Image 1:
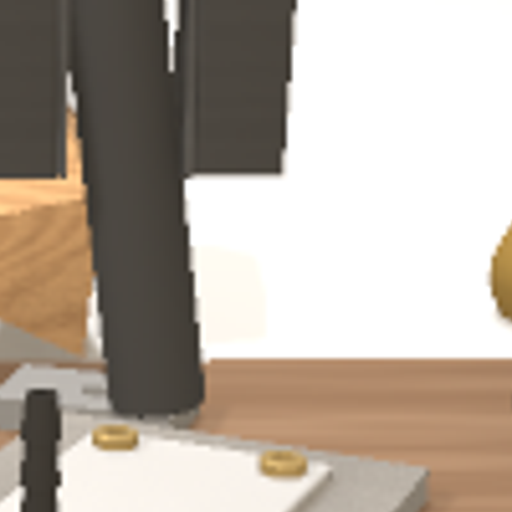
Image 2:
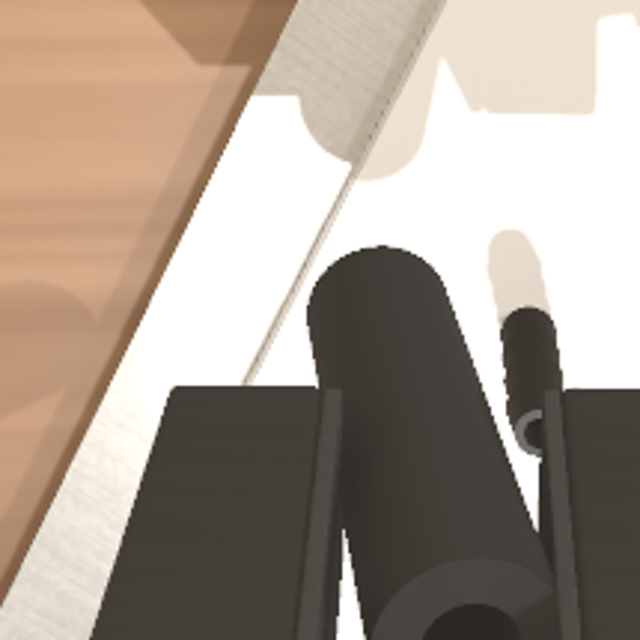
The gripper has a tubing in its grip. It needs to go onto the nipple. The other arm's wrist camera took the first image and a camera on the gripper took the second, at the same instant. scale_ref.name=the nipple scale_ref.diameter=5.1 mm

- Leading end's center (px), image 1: (157, 405)
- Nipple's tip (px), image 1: (41, 393)
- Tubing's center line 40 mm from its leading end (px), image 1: (118, 47)
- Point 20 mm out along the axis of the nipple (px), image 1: (45, 226)
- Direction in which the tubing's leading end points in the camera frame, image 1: [0.15, 0.94, 0.30]
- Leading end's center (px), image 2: (378, 312)
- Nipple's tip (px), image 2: (539, 433)
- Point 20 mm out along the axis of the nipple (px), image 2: (552, 544)
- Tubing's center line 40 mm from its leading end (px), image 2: (451, 578)
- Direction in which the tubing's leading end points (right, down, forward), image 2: [-0.19, -0.33, 0.92]
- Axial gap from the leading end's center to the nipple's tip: 2 mm
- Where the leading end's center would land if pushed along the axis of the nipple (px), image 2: (379, 303)
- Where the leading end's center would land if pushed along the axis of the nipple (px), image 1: (157, 422)
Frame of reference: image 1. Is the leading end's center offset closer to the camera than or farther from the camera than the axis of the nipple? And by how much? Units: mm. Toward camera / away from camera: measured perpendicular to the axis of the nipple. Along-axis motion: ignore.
Closer, 10 mm
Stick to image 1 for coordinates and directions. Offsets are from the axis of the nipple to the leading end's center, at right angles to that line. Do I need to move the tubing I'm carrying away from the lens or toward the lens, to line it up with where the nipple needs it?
I need to move it away from the lens.
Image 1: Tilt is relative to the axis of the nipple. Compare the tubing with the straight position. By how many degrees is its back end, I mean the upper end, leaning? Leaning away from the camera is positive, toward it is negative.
+3°
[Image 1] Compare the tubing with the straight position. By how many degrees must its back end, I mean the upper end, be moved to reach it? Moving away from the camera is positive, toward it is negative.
-3°
